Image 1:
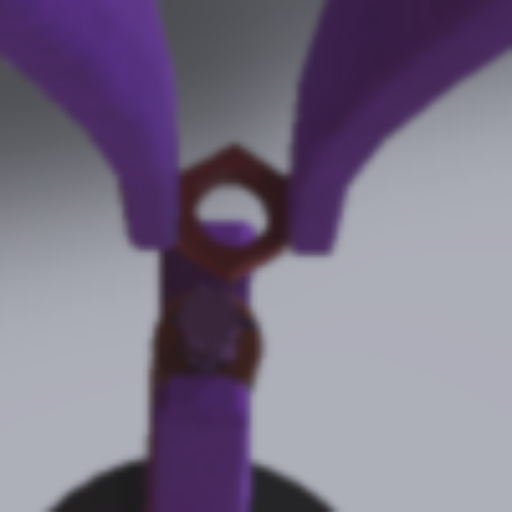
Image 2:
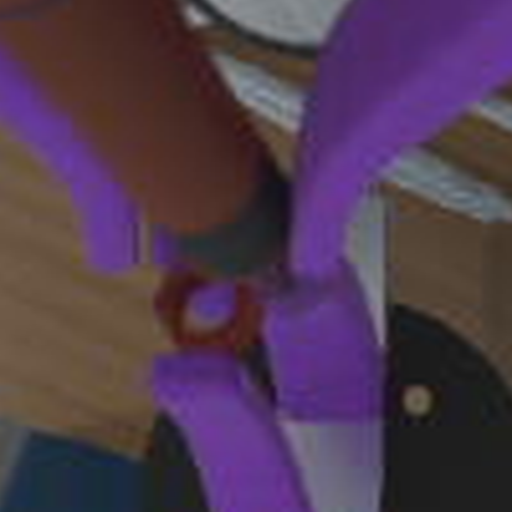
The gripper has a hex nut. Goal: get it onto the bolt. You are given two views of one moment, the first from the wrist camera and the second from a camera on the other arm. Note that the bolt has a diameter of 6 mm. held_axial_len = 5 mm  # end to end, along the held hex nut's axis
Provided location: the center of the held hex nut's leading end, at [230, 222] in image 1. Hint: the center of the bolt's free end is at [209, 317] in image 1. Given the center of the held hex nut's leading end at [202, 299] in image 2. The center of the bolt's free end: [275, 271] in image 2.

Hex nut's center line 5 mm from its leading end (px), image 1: [233, 207]
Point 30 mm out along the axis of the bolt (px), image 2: [334, 349]
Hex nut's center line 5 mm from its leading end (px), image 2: [214, 315]
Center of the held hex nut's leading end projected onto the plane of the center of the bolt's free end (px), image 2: [196, 293]
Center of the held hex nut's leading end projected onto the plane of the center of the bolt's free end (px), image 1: [230, 228]
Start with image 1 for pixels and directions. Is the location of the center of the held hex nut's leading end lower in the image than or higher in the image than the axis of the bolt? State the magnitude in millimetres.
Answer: Higher, 8.0 mm
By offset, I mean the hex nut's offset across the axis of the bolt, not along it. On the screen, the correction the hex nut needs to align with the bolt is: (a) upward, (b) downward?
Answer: (b) downward
